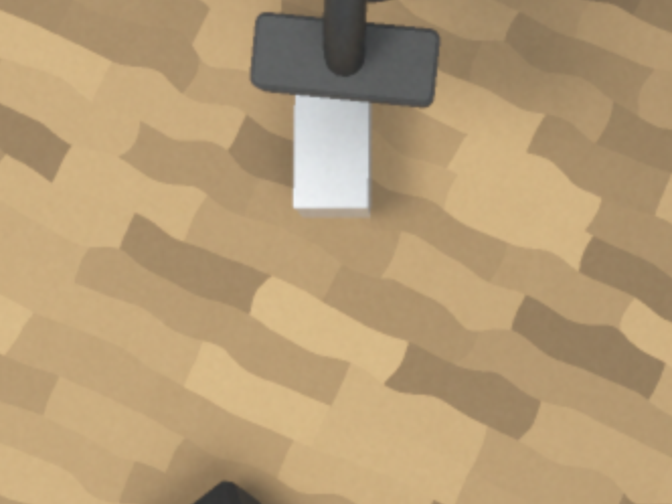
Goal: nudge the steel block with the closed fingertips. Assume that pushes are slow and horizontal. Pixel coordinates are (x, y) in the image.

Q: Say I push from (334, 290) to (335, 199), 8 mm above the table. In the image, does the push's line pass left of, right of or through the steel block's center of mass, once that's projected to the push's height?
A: Through it

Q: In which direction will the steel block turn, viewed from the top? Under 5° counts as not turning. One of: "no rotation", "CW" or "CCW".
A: no rotation
